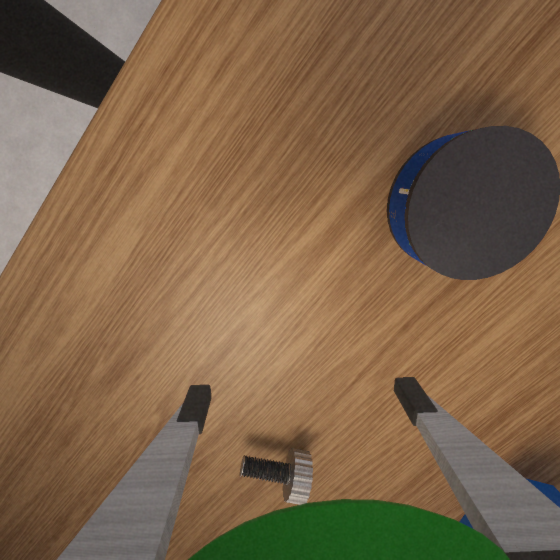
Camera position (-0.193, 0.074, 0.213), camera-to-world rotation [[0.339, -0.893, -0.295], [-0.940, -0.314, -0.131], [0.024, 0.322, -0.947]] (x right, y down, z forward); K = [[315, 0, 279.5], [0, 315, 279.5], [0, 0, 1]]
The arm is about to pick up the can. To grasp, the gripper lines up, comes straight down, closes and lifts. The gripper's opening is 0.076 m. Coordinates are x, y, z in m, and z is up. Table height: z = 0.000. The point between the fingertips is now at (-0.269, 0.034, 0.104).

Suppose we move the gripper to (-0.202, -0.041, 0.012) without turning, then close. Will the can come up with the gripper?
No

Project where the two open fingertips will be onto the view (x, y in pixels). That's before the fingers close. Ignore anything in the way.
(374, 250) and (488, 247)

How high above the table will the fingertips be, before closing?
0.012 m
